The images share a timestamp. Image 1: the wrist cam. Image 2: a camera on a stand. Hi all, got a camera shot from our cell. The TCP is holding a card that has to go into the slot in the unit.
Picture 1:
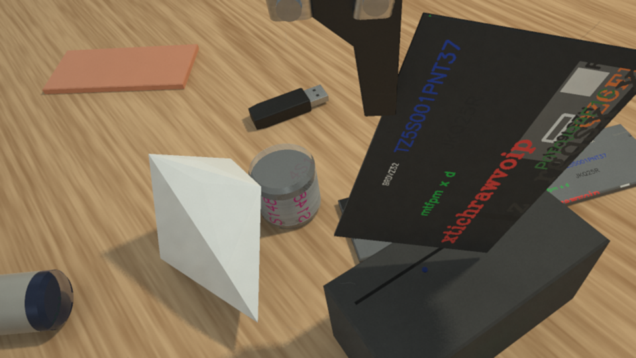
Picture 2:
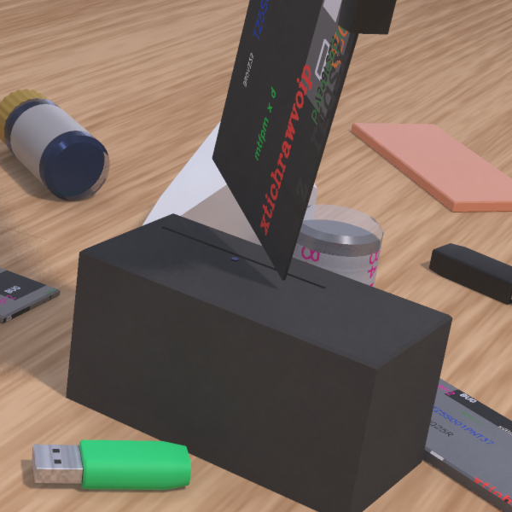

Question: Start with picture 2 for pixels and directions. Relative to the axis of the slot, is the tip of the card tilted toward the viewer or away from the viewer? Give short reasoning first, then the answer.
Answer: If it were straight, the card would be seen about 69° from end-on
It's seen about 54° from end-on
Its top leans 69 - 54 = 15° toward the viewer, so its tip points away from the viewer
Final answer: Away
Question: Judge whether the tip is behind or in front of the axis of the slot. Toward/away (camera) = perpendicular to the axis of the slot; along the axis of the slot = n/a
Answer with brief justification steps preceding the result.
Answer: Picture 2: tip at [246, 217], slot at [241, 256]
Picture 1: tip at [411, 243], slot at [418, 262]
Let g be the gap along the axis, d the offset away from picture 2's camera, and s the offset to the right in picture 2
s ≈ 0.0 mm
In picture 2 it looks 11.0 mm out along the axis: 0.92 g + 0.38 d = 11.0
In picture 1 it looks -2.8 mm across the axis (right is positive): -0.96 d + 0.27 s = -2.8
Solving: g = 10.8 mm, d = 2.9 mm
Final answer: Behind
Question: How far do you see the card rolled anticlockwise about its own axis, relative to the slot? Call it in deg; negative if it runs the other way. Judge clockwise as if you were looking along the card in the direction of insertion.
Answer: -33
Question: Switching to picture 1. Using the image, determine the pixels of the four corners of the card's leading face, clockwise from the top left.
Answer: [337, 234], [482, 250], [483, 252], [337, 236]
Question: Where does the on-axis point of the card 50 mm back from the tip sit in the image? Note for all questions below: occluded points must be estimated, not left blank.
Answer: [474, 149]
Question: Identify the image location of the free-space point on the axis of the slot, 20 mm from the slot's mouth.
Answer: [421, 231]
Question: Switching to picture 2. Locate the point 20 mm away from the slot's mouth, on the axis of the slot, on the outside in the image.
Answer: [251, 189]
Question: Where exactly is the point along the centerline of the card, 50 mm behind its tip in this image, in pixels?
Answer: [287, 63]
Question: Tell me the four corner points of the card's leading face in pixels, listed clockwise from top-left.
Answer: [213, 161], [216, 161], [283, 277], [280, 277]
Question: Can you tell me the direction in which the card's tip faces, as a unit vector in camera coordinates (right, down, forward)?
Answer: [-0.22, 0.73, 0.64]
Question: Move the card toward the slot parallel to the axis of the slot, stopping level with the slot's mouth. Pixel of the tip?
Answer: [241, 252]
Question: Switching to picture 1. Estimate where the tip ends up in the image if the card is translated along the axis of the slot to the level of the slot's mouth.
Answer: [410, 259]
